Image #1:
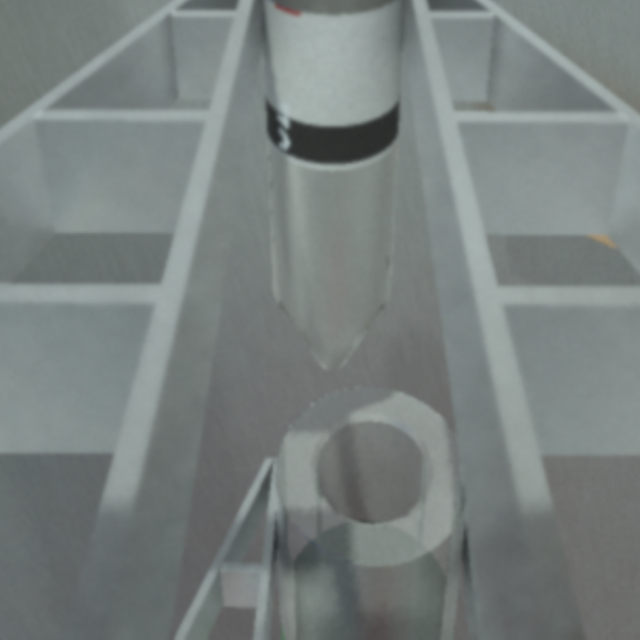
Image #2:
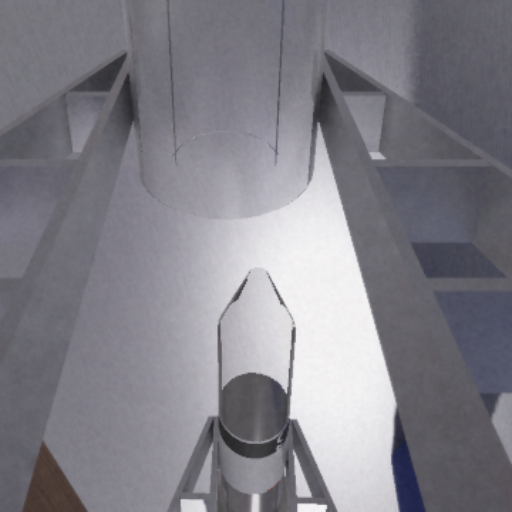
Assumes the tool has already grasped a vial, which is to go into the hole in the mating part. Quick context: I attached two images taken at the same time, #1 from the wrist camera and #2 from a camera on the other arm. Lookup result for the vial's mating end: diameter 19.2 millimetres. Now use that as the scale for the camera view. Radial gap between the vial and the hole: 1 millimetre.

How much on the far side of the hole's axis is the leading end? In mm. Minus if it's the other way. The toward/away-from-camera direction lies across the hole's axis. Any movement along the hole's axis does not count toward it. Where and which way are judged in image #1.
-2.5
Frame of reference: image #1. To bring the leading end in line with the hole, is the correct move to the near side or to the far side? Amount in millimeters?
Far side, 2.5 mm
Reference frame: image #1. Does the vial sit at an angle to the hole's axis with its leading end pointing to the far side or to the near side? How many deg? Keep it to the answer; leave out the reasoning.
Far side, 1°
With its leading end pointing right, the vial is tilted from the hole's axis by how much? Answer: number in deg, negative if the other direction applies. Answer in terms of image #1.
0
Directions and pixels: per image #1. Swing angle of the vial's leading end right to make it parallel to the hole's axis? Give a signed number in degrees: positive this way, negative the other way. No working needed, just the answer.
0
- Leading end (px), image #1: (332, 358)
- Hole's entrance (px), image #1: (371, 465)
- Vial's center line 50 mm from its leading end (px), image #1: (332, 113)
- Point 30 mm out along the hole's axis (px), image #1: (375, 349)
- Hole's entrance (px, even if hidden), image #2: (225, 161)
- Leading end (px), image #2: (258, 275)
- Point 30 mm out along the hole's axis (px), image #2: (226, 266)
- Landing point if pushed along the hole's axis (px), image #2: (262, 168)
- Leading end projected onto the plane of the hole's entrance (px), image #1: (331, 476)
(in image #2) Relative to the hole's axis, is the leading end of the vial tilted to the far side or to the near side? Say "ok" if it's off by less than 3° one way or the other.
ok
